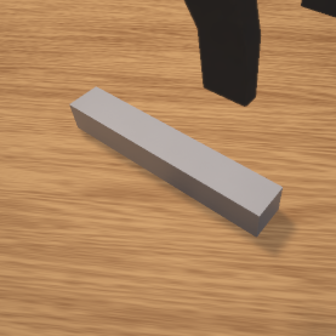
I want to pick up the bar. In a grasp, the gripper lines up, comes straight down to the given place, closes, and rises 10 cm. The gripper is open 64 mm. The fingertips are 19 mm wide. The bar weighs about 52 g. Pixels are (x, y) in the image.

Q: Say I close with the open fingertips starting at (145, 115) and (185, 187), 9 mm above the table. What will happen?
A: A finger hits the bar on the way in.
